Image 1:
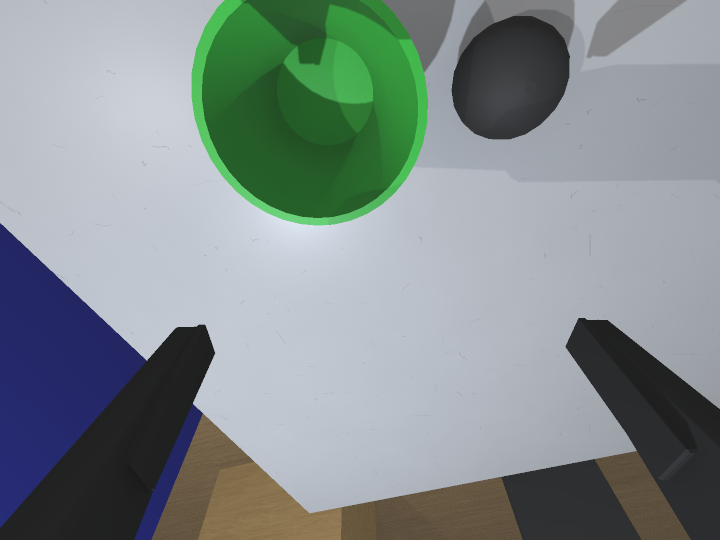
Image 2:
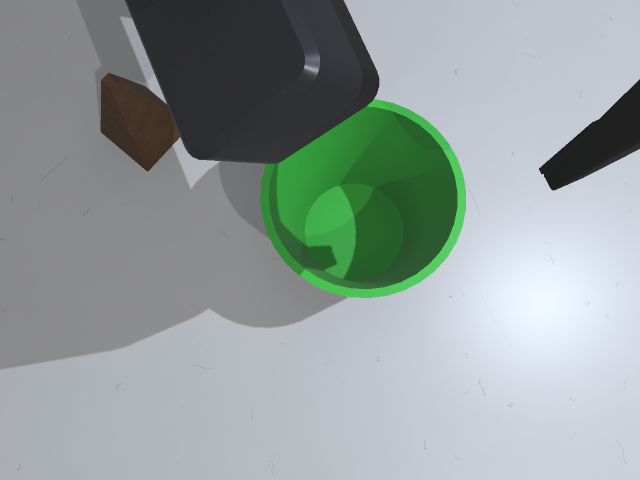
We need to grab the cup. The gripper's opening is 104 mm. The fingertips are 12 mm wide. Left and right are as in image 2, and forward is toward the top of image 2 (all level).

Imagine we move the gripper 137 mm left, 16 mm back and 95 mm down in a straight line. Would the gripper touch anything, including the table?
Yes
